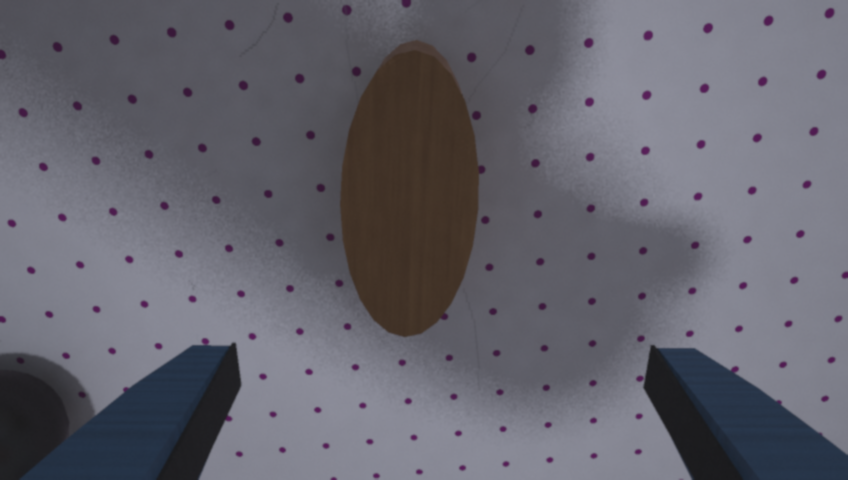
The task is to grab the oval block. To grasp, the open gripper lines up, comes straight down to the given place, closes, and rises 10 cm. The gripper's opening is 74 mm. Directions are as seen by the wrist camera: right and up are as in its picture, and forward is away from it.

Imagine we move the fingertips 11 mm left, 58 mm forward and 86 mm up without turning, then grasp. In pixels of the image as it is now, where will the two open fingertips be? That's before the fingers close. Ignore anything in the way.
(262, 11) and (527, 13)

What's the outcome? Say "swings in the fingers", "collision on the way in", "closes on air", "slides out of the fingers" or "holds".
closes on air
